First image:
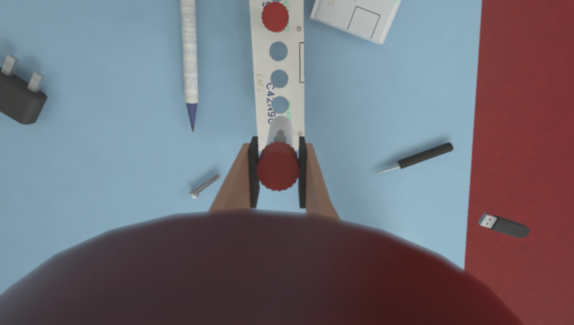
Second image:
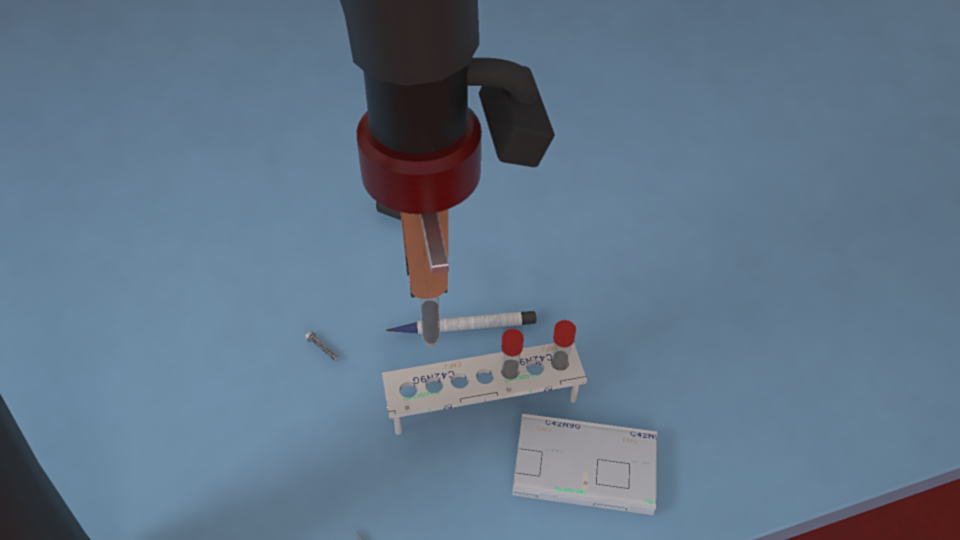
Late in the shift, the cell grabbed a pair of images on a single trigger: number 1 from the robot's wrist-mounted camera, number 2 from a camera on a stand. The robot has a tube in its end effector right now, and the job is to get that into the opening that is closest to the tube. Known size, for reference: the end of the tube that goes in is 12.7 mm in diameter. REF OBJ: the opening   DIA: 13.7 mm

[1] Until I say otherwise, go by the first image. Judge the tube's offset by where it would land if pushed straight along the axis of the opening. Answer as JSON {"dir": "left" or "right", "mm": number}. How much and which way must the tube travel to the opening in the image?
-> {"dir": "left", "mm": 1.9}
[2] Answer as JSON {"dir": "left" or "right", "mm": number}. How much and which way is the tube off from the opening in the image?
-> {"dir": "right", "mm": 1.9}
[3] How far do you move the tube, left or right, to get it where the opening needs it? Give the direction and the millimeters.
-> 1.9 mm left
